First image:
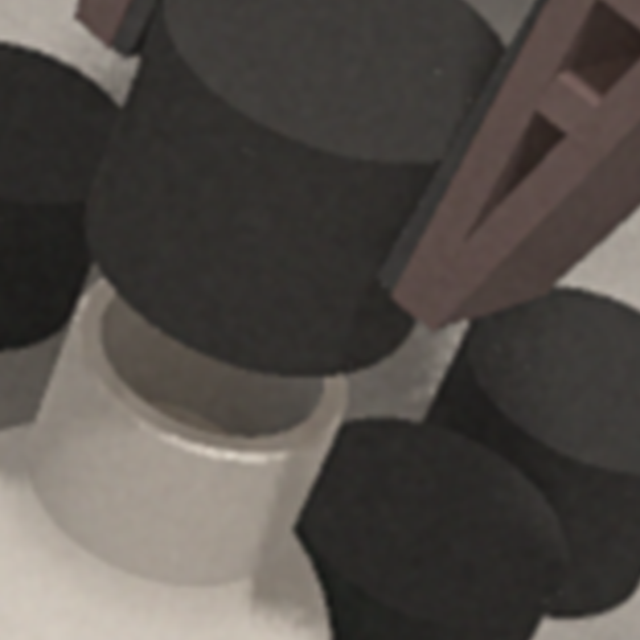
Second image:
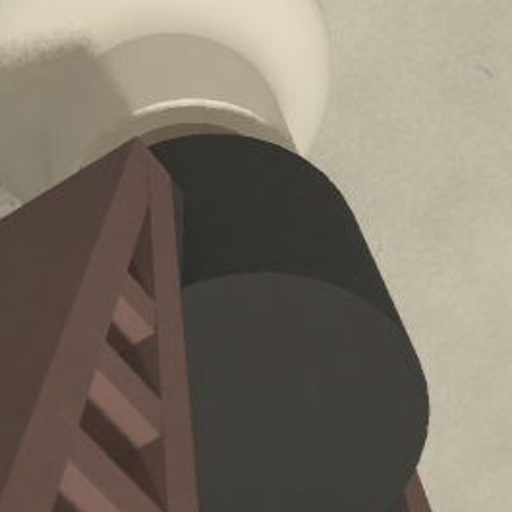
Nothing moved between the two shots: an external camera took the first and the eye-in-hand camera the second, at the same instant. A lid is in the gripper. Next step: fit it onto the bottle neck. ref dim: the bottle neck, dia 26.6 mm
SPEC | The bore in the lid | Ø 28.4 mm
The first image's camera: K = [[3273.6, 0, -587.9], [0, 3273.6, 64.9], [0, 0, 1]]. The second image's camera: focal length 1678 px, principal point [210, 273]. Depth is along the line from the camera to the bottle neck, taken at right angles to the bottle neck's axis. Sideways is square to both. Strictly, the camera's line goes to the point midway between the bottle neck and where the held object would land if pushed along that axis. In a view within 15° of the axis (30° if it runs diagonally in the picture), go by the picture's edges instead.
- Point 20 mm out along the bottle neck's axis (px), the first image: [275, 201]
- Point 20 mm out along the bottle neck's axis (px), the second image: [213, 316]
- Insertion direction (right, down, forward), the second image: [-0.14, -0.50, 0.86]
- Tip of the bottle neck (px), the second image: [187, 217]
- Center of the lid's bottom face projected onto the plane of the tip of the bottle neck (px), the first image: [211, 354]

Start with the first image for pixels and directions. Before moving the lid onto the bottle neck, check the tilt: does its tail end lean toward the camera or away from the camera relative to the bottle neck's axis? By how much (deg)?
0.0°

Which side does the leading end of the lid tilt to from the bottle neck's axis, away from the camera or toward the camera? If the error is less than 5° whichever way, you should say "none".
none
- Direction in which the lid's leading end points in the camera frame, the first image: [-0.14, 0.76, 0.64]
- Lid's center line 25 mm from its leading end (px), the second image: [243, 425]
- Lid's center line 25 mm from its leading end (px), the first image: [335, 54]
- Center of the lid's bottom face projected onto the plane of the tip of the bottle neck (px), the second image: [187, 217]
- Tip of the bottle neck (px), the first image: [211, 354]
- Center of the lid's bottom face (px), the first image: [251, 258]
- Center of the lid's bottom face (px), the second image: [204, 278]
